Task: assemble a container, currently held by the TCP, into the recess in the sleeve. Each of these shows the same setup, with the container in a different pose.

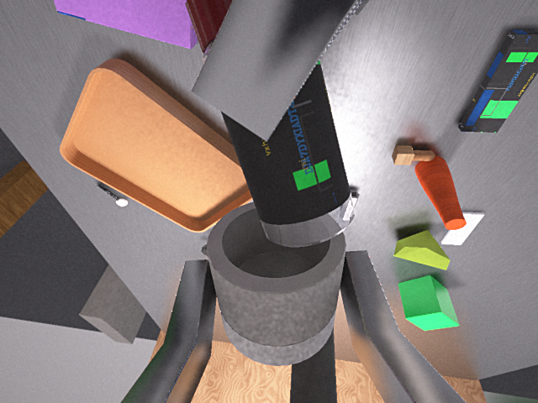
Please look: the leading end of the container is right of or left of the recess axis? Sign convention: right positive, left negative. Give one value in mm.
12.5
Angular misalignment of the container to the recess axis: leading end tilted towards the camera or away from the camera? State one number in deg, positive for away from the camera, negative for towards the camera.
-12

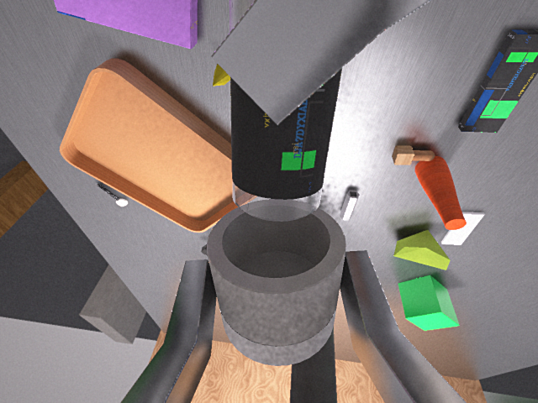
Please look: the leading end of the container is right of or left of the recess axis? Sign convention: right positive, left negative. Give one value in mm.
0.5
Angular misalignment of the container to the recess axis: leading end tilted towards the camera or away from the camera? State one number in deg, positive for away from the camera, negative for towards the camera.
-4
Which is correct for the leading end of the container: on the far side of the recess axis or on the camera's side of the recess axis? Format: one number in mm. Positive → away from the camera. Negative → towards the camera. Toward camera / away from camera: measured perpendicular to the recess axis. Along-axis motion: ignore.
7.8

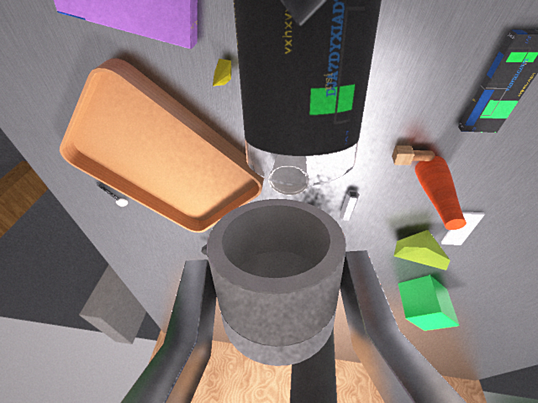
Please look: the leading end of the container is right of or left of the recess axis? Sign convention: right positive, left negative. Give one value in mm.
8.3
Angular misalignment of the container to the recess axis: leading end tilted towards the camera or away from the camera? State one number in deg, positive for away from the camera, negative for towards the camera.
0
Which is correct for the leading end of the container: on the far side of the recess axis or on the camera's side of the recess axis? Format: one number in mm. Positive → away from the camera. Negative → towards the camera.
-0.7

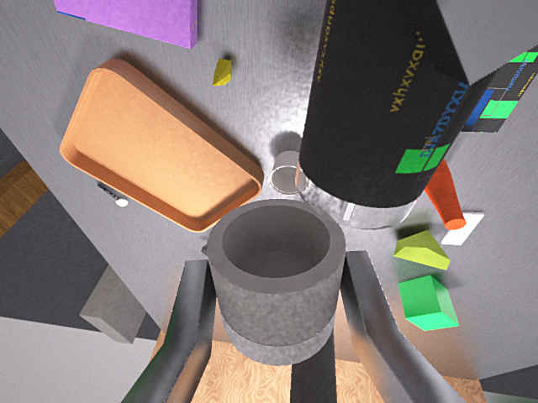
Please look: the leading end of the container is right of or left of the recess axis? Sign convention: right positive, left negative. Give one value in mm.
23.2
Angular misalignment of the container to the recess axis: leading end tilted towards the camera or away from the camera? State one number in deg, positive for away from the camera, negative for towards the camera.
9
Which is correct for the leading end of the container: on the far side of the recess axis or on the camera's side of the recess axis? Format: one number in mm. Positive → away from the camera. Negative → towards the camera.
-6.7

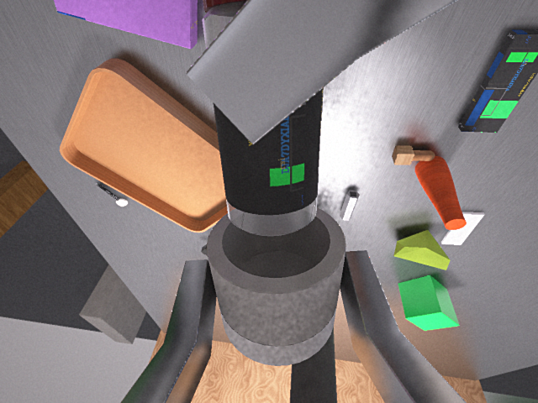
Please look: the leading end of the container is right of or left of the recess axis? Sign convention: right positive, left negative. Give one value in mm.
-1.0
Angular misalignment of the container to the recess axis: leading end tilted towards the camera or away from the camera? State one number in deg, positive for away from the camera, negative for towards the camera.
-4
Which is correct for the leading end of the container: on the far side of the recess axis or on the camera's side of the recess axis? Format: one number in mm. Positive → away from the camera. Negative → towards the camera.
4.4

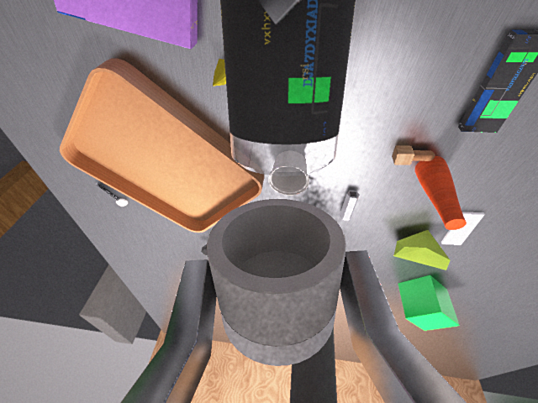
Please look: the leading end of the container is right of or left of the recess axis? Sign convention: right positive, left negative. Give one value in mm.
3.2
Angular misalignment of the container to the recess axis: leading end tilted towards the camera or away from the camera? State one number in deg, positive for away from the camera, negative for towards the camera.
-5
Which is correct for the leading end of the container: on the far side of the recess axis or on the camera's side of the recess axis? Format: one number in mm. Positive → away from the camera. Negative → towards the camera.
2.2
